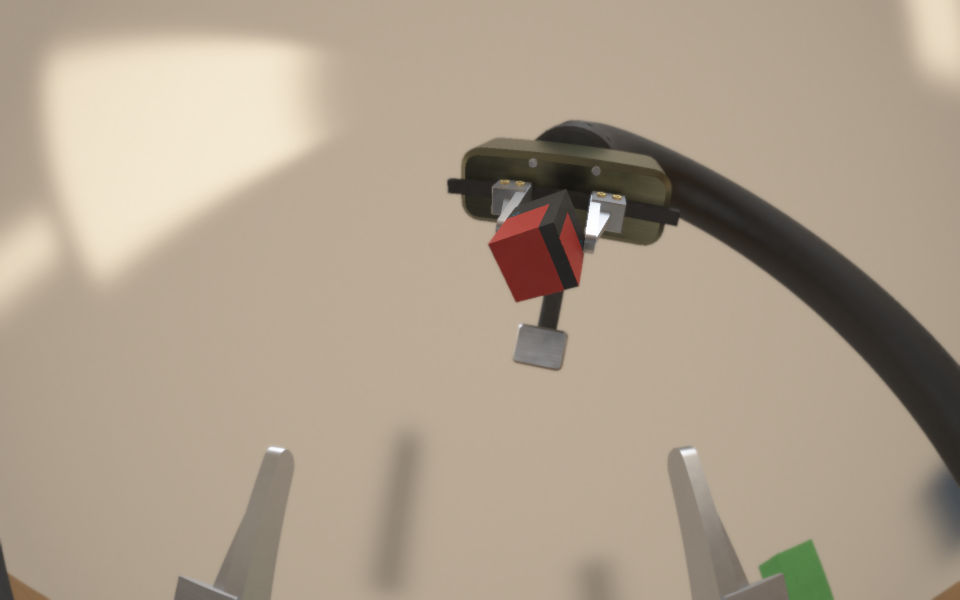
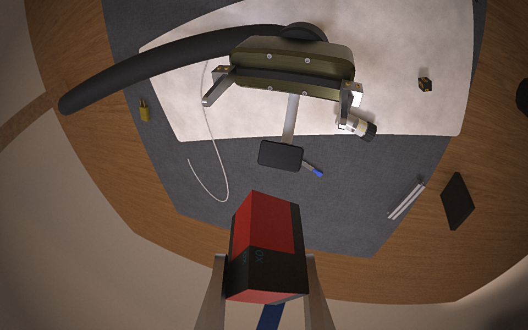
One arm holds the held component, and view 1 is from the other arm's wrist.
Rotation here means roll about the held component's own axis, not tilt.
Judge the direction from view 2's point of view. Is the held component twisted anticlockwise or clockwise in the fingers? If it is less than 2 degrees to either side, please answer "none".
Clockwise

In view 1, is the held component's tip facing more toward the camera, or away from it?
Toward
